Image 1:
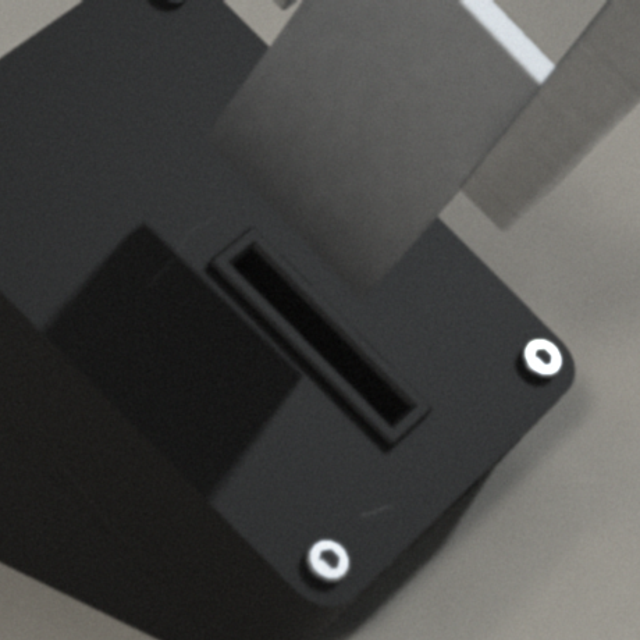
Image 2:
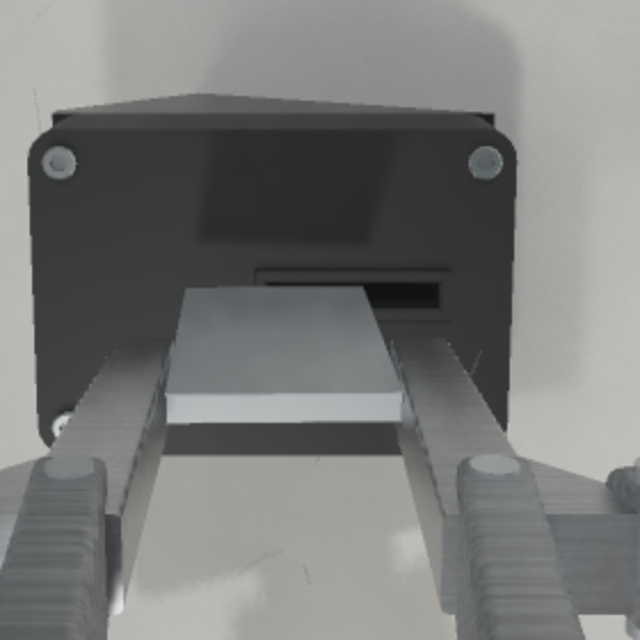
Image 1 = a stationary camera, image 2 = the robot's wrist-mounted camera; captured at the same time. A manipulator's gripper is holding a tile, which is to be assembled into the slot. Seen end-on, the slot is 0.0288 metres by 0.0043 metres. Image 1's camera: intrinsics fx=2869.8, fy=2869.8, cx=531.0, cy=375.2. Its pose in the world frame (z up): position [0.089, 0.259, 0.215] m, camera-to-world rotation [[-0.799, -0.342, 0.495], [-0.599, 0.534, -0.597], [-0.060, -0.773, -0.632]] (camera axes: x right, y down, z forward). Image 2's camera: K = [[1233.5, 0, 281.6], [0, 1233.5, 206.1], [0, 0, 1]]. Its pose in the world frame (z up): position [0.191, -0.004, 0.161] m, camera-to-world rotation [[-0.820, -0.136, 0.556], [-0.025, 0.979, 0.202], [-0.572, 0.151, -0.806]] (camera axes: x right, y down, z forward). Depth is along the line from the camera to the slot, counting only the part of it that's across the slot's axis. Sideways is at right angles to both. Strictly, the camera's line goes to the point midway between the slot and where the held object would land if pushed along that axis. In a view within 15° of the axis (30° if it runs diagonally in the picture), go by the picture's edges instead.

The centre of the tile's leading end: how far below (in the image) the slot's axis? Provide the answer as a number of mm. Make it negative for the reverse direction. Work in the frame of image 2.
-2.5

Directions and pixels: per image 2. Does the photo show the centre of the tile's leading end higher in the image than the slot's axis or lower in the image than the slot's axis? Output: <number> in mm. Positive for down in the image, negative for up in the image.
-2.5

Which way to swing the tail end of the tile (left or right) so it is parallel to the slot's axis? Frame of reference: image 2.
left

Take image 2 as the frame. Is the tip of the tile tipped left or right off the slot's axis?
left
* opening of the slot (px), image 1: (323, 333)
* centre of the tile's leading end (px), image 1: (290, 212)
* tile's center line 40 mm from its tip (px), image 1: (421, 47)
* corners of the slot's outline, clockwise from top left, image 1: (233, 262), (254, 245), (412, 404), (392, 423)
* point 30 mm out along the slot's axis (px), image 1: (413, 219)
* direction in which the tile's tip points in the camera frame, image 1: [-0.44, 0.43, 0.79]
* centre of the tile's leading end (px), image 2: (274, 297)
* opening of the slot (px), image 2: (353, 296)
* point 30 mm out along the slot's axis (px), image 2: (365, 350)
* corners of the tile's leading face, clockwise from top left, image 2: (186, 287), (362, 286), (362, 307), (186, 309)
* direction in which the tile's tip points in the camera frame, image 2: [-0.03, -0.18, 0.98]
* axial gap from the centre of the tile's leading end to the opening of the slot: 10.1 mm
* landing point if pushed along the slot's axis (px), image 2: (274, 282)
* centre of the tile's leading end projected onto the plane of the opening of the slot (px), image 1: (263, 250)

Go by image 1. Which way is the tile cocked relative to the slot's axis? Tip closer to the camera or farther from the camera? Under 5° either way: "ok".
ok
